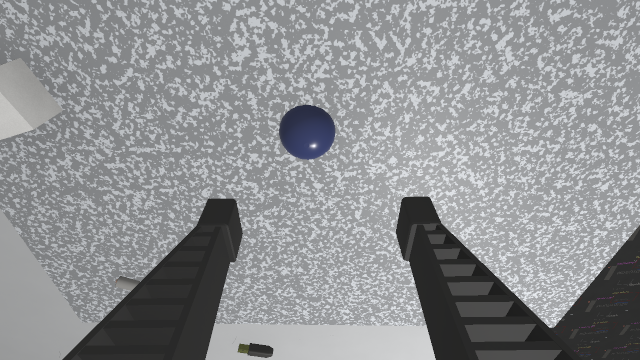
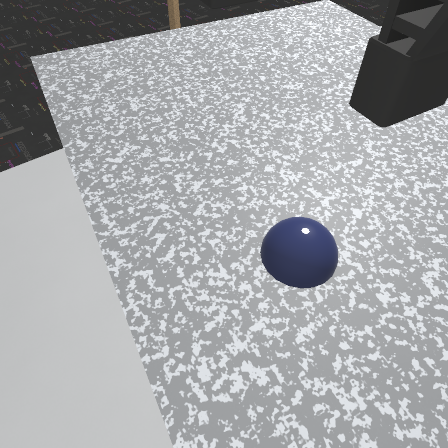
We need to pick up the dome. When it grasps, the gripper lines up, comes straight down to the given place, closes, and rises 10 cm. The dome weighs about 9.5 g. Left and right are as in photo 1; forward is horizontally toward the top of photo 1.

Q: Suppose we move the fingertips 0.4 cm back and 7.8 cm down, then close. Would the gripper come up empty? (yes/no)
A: yes

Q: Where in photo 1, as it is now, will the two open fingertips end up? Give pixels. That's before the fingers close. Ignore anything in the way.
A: (265, 133) and (370, 133)

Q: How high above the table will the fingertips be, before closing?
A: 3.0 cm
